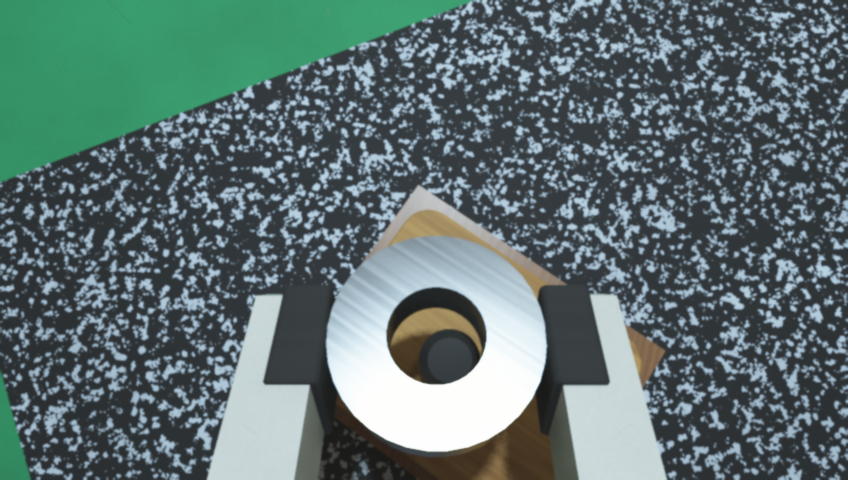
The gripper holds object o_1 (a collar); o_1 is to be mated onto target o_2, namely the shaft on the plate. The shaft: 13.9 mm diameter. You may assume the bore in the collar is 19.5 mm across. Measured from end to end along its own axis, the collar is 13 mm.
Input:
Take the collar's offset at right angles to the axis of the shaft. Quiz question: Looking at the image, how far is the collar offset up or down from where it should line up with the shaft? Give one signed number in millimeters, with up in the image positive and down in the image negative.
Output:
+1.9 mm
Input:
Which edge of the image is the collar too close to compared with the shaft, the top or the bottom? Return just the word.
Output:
top
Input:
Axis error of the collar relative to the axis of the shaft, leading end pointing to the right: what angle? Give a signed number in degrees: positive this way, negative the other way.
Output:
-1
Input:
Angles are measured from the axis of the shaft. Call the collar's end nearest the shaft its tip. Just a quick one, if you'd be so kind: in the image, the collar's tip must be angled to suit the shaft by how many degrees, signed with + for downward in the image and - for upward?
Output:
-15°
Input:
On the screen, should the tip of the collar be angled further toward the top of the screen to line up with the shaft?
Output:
Yes
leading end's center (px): (435, 351)
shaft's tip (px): (449, 360)
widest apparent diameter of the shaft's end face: 45 px
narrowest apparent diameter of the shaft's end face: 44 px
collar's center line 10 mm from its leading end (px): (436, 339)
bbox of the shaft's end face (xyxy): [427, 337, 472, 383]
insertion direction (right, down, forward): [0.01, 0.17, 0.98]
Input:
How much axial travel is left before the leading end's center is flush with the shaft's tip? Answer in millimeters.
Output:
Unclear from nearly end-on: probably 0 to 9 mm. A side view would help.
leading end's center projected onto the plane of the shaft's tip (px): (435, 351)
